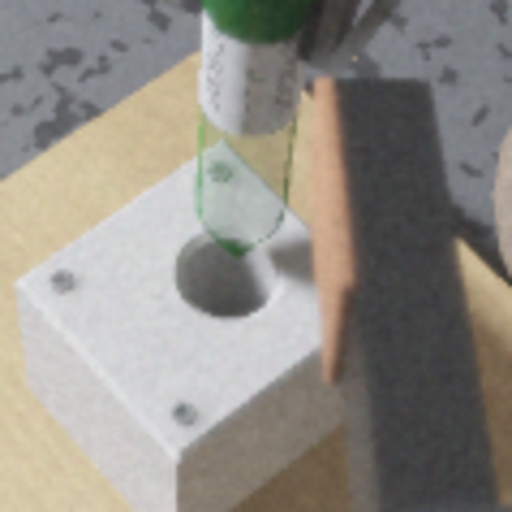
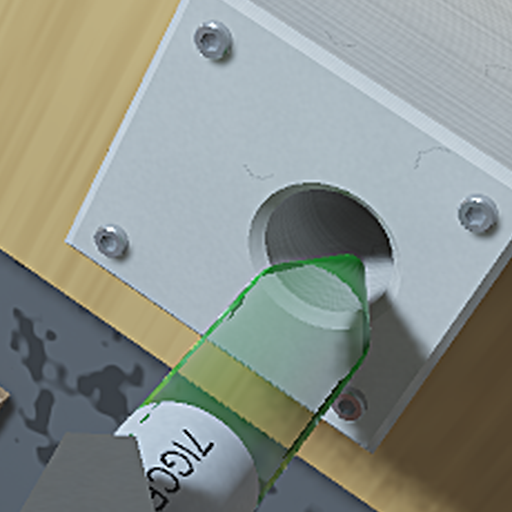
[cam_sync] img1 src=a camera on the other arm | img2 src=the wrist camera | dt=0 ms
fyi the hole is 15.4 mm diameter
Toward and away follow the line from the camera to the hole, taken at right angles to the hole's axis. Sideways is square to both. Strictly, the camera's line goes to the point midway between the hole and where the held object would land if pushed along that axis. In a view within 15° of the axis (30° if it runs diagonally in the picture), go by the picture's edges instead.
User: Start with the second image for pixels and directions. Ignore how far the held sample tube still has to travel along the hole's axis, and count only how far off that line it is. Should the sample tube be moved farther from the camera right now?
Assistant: Yes

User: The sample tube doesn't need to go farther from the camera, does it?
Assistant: Yes, it does.
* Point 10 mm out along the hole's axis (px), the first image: [232, 241]
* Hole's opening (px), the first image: [229, 273]
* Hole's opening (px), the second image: [323, 257]
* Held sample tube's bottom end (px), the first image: [237, 248]
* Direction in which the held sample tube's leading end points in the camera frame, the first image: [-0.01, 0.50, 0.86]
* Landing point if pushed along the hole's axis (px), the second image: [356, 261]
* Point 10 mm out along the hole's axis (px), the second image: [289, 298]

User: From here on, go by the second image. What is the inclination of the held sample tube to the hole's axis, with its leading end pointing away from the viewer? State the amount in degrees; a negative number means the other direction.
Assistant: 0
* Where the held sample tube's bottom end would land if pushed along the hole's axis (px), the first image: [236, 254]
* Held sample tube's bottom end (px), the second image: [350, 268]
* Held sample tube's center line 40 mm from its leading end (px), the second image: [195, 459]
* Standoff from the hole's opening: 1.9 mm
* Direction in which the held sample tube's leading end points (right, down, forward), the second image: [0.47, -0.45, 0.76]
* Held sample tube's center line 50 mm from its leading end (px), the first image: [253, 61]
